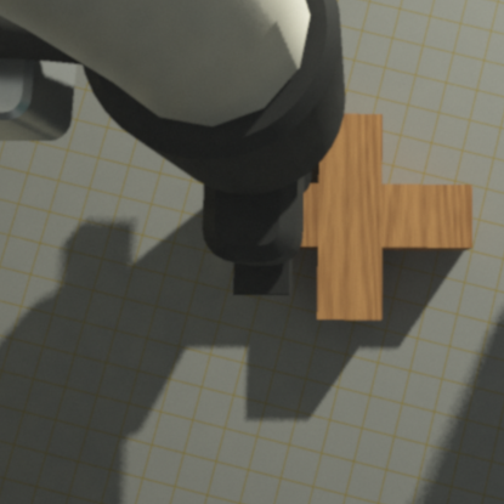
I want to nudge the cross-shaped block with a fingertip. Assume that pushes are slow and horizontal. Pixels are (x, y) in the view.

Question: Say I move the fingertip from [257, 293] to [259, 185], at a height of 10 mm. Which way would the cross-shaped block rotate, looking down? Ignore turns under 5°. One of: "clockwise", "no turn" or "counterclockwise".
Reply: clockwise
